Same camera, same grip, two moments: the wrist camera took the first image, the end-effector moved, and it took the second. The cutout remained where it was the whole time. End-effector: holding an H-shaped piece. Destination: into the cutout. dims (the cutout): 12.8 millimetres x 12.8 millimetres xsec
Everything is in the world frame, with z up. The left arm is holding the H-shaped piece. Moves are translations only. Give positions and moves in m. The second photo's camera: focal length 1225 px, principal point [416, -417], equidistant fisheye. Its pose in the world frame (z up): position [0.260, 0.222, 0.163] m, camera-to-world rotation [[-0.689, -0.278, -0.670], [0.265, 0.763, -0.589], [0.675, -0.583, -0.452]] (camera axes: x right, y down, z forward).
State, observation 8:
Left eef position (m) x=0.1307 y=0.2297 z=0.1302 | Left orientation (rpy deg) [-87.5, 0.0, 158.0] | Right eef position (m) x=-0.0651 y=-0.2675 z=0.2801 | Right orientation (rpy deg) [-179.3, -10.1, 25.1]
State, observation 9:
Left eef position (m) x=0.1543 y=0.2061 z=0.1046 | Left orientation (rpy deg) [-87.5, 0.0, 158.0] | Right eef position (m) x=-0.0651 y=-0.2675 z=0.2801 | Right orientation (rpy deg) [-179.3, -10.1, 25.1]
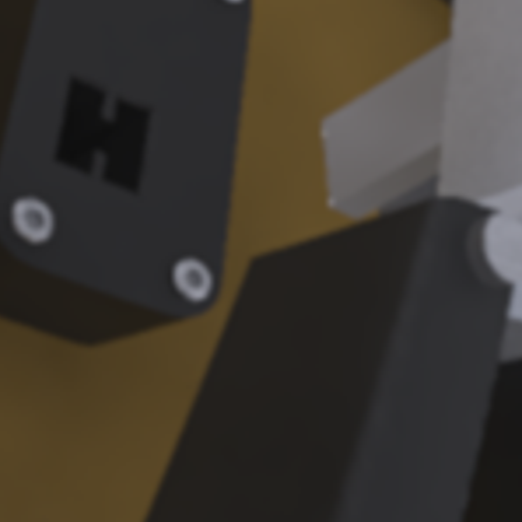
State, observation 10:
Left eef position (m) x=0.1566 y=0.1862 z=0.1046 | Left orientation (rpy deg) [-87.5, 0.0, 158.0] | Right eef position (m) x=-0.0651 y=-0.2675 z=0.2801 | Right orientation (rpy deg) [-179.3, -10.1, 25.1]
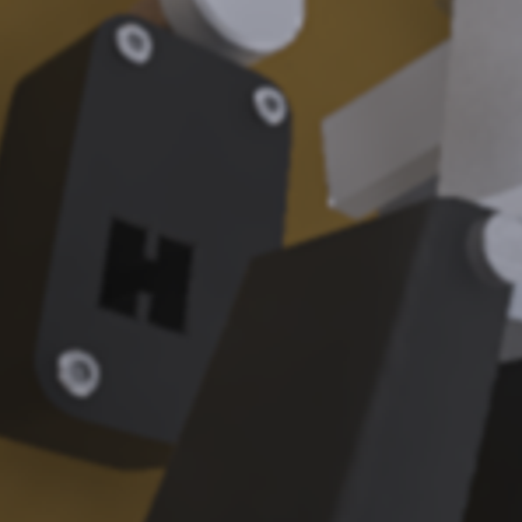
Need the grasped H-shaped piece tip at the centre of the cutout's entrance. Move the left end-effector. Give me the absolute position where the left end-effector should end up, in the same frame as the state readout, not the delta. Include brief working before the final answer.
Now at x=0.1566 y=0.1862 z=0.1046
Move by x=0.0001 y=0.0009 z=-0.0418
x: 0.1566 + 0.0001 = 0.1567
y: 0.1862 + 0.0009 = 0.1871
z: 0.1046 - 0.0418 = 0.0628
Answer: x=0.1567 y=0.1871 z=0.0628
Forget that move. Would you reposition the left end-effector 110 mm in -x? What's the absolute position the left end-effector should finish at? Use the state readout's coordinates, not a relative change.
x=0.0466 y=0.1862 z=0.1046
